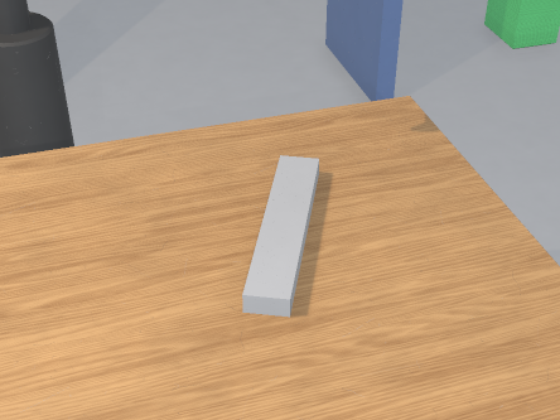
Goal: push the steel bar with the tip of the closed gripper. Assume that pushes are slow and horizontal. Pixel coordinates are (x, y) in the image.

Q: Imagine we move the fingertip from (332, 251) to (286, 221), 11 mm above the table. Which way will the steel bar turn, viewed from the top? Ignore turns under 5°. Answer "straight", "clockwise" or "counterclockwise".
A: straight
